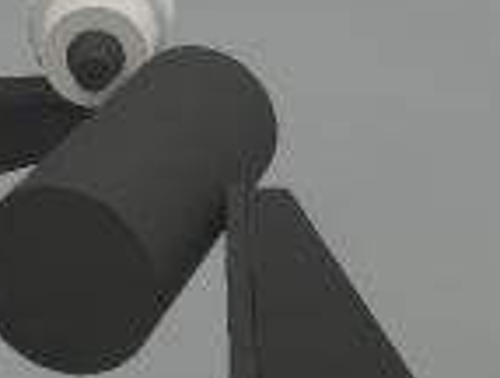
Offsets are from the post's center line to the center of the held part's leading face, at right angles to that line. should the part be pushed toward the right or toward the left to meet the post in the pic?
toward the left
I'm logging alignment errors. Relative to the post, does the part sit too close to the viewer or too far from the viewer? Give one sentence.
It sits too far from the viewer.
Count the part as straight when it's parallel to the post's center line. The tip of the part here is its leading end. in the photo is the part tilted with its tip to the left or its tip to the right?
right
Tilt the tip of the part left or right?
Left
